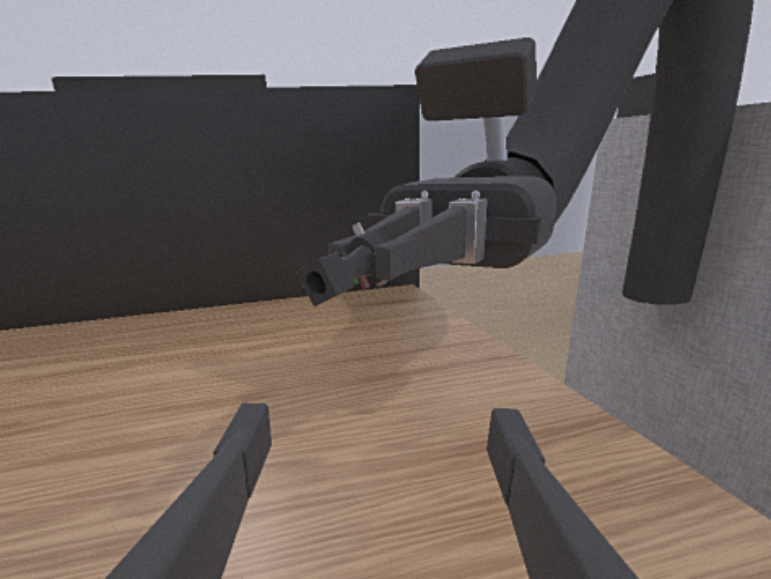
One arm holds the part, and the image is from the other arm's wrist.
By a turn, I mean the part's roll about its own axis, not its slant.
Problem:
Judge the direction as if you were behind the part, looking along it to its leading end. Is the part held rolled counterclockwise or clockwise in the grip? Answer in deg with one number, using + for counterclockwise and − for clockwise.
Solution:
-26.5

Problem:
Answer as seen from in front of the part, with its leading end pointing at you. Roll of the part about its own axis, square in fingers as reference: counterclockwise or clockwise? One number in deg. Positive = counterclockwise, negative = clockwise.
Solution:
26.5

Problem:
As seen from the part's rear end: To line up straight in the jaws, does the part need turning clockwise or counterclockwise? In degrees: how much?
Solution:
counterclockwise, 26.5 degrees

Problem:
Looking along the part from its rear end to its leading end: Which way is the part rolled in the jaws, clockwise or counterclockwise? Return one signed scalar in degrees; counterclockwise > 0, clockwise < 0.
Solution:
-26.5
